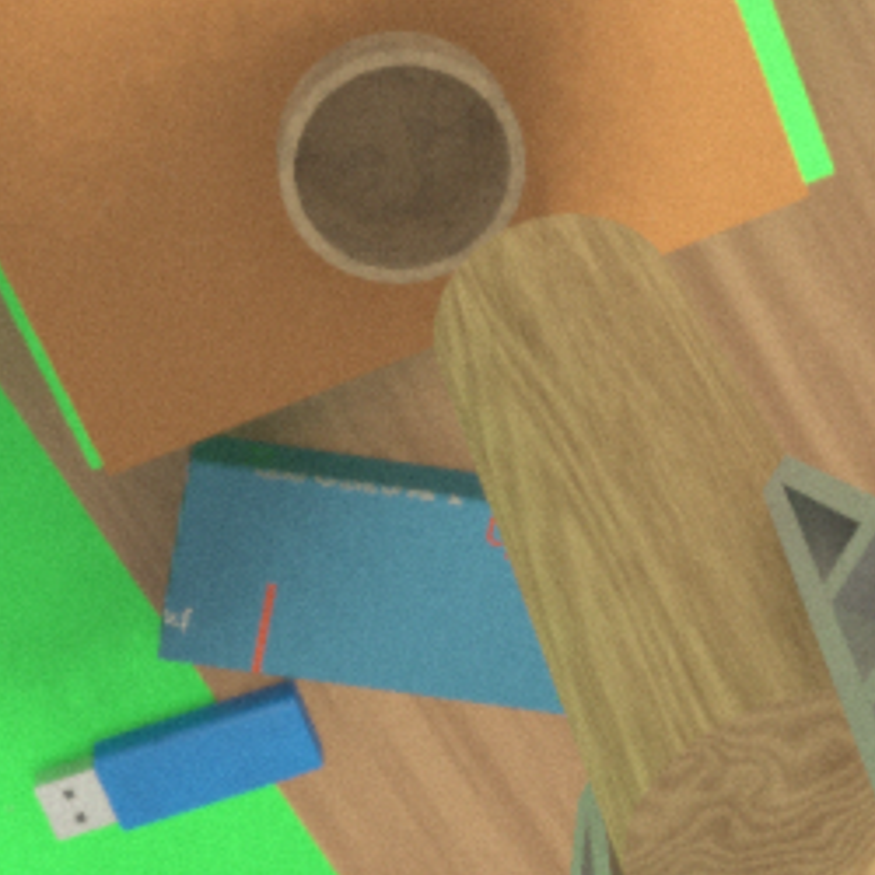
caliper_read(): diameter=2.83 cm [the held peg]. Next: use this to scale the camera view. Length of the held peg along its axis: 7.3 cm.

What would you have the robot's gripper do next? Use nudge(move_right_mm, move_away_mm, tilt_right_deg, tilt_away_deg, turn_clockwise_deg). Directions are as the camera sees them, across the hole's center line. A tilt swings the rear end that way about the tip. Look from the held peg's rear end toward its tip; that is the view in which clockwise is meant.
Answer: nudge(-11.5, -9.4, -3, -9, 0)
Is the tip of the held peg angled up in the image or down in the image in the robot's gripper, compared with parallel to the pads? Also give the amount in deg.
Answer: 6° up
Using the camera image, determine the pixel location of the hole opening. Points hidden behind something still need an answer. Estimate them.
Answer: (402, 168)
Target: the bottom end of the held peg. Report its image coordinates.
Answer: (556, 323)
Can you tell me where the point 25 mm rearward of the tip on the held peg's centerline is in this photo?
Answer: (621, 457)
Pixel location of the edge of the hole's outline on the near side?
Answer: (367, 71)
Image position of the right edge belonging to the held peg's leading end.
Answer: (674, 281)
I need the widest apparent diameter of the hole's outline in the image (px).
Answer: 217
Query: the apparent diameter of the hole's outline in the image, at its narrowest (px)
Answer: 202
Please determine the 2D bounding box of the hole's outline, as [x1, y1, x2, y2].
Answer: [294, 65, 510, 269]
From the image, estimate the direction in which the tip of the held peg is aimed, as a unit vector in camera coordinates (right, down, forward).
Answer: [-0.10, -0.41, 0.91]
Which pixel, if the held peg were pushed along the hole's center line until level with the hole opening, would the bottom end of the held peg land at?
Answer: (506, 203)
